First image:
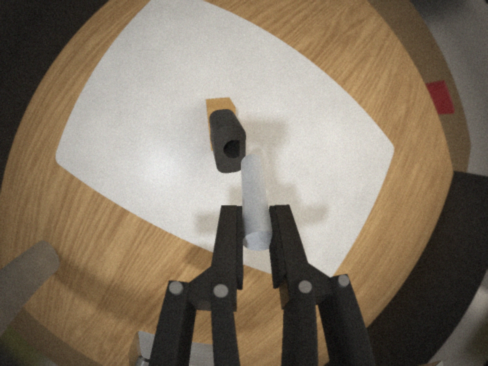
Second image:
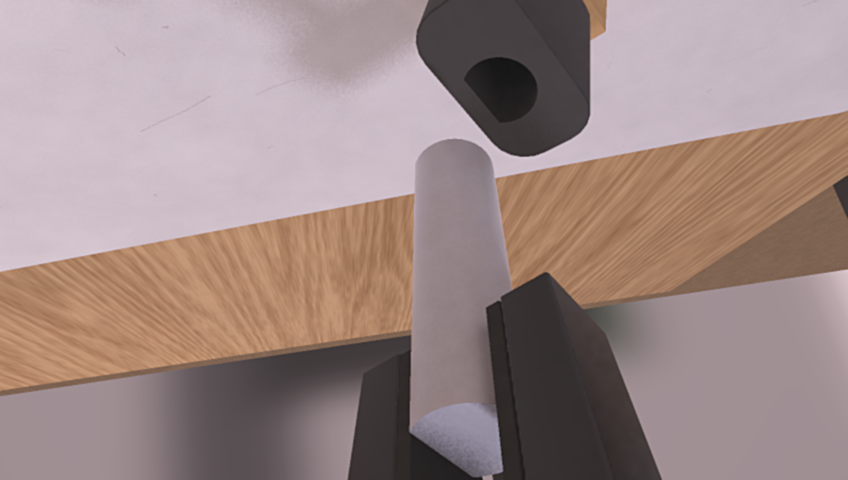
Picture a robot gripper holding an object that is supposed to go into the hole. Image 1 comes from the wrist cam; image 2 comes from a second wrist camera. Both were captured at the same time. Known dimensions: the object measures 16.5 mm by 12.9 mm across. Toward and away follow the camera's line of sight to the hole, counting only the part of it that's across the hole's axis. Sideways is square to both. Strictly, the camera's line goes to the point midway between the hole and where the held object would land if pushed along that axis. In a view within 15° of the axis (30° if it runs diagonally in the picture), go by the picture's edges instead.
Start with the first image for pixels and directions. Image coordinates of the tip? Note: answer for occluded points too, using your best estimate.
(252,164)
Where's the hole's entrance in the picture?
(233,149)
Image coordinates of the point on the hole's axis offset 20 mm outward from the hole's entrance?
(239,163)
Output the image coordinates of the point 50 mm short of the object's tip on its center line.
(258,219)
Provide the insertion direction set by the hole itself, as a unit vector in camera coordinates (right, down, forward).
[-0.21, -0.63, 0.75]
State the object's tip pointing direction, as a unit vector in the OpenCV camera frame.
[0.00, -0.63, 0.78]
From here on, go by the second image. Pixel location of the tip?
(453,173)
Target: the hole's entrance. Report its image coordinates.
(499,91)
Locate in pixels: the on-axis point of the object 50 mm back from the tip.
(465,362)
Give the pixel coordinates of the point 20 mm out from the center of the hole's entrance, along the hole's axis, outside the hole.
(490,145)
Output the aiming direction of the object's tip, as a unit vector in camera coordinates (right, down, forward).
[0.00, -0.63, 0.78]
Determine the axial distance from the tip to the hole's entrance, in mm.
23.2 mm
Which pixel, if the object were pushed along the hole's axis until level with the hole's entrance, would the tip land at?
(468,109)
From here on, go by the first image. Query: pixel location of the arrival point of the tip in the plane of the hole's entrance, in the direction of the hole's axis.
(244,148)
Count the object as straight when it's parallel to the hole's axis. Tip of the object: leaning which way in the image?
Right
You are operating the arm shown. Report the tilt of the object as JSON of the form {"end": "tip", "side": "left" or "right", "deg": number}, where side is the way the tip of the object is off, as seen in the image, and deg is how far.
{"end": "tip", "side": "right", "deg": 11}
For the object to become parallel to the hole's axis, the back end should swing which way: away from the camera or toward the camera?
Away
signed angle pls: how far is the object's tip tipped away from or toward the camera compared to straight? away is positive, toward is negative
+5°
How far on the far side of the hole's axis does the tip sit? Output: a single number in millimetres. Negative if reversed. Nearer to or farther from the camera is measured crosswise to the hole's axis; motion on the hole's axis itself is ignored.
3.2
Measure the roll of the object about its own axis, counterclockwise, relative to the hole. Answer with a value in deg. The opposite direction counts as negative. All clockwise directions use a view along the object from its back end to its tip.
0
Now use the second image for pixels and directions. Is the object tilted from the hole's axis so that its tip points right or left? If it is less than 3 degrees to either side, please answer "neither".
Left
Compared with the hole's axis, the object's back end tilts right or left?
Right
